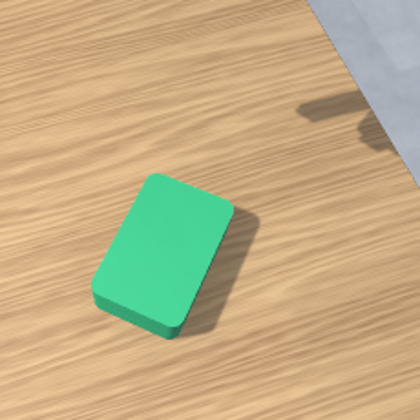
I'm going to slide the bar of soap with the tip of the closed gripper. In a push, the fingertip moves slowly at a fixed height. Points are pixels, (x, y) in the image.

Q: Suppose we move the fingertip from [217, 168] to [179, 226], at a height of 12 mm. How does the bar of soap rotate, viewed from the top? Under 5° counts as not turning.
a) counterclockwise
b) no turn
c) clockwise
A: b
